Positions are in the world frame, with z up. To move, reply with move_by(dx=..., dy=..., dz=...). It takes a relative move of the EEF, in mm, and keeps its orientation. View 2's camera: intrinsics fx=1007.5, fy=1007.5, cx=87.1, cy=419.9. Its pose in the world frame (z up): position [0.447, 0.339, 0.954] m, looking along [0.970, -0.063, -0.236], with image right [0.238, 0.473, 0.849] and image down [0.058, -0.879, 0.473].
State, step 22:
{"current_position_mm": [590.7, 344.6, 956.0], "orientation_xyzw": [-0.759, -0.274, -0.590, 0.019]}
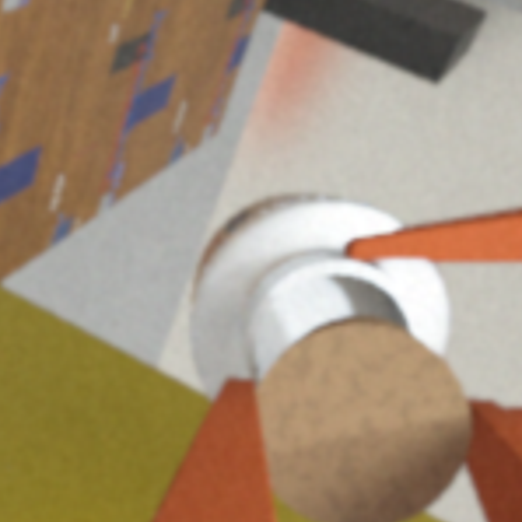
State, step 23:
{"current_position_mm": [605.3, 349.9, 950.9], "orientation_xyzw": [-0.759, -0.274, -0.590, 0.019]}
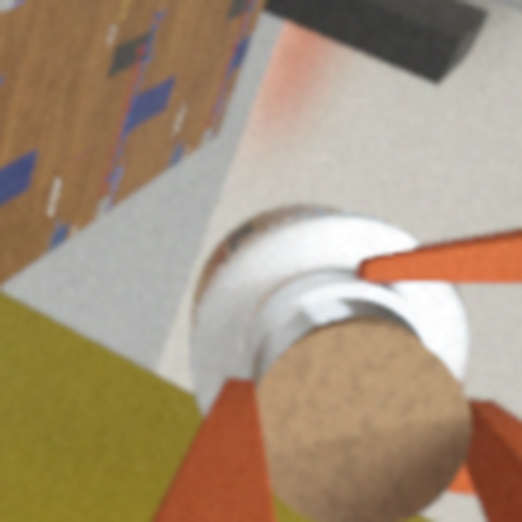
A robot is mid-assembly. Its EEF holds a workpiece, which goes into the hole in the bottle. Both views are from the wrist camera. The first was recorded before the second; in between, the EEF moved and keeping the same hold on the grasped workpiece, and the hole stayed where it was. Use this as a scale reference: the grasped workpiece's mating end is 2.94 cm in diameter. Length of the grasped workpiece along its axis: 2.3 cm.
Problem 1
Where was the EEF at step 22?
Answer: [590.7, 344.6, 956.0]

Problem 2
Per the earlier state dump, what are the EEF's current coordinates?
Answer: [605.3, 349.9, 950.9]

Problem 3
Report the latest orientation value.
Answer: [-0.759, -0.274, -0.590, 0.019]
